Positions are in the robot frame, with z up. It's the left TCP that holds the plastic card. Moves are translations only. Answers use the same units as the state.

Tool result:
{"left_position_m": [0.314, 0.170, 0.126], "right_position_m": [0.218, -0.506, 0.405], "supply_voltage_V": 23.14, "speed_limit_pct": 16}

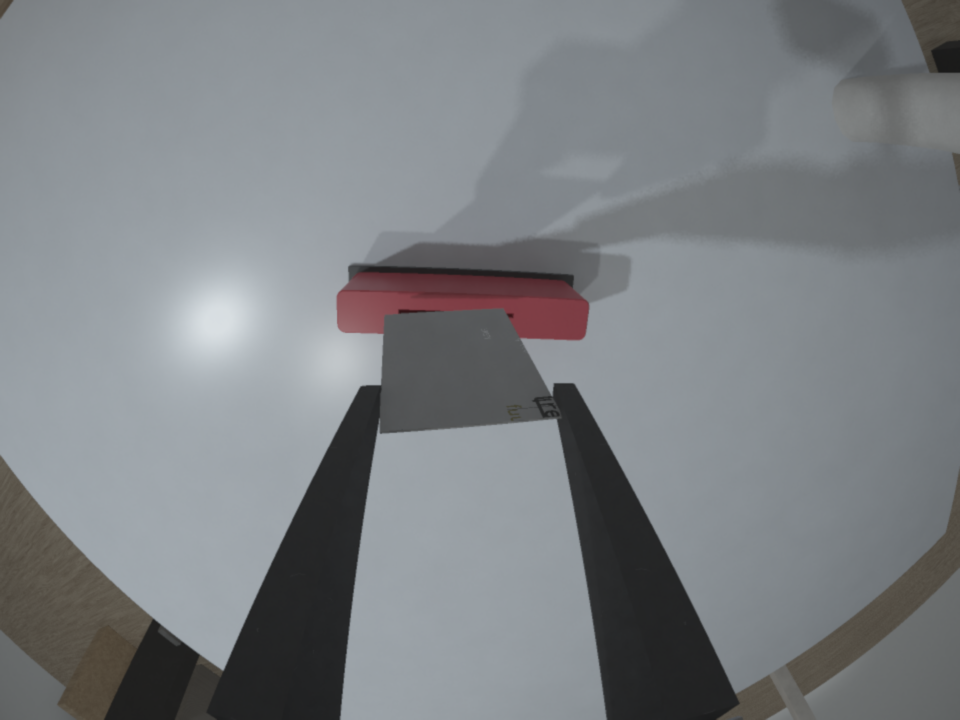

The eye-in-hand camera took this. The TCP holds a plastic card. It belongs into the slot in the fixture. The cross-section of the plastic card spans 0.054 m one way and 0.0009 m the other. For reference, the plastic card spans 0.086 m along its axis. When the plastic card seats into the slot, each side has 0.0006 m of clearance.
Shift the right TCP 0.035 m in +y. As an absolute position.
[0.218, -0.471, 0.405]
